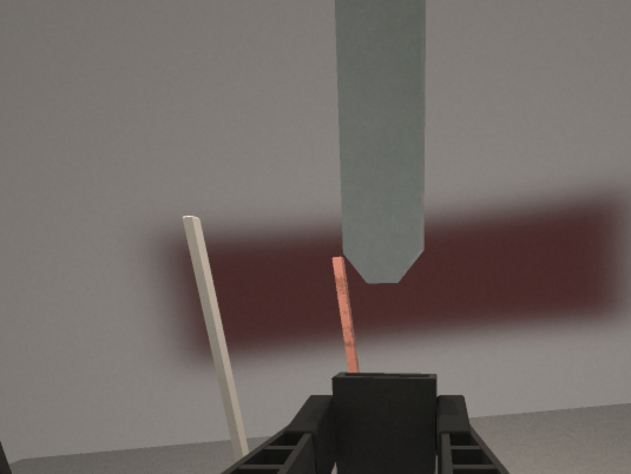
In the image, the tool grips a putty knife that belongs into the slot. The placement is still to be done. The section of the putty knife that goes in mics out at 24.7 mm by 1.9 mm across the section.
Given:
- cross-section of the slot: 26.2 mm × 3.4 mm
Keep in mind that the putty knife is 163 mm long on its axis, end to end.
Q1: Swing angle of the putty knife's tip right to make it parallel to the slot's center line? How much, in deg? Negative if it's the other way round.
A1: +1
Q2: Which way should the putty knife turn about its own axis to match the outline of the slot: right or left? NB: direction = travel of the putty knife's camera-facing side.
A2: Right
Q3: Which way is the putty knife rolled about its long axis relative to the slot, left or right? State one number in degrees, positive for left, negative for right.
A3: +26
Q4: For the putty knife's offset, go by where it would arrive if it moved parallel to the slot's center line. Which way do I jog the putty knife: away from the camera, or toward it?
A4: away
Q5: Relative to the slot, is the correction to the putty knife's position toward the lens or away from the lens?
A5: Away from the lens
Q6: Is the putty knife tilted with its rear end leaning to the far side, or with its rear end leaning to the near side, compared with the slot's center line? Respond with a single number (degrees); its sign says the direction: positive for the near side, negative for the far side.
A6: -1
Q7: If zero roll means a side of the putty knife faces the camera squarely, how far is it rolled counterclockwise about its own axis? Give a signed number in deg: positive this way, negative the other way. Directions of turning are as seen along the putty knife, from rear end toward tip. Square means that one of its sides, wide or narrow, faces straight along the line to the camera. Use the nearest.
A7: -35
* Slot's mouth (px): (385, 375)
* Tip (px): (382, 283)
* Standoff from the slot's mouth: 27.8 mm
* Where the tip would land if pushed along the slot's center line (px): (384, 384)
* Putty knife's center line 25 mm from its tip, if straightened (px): (379, 180)
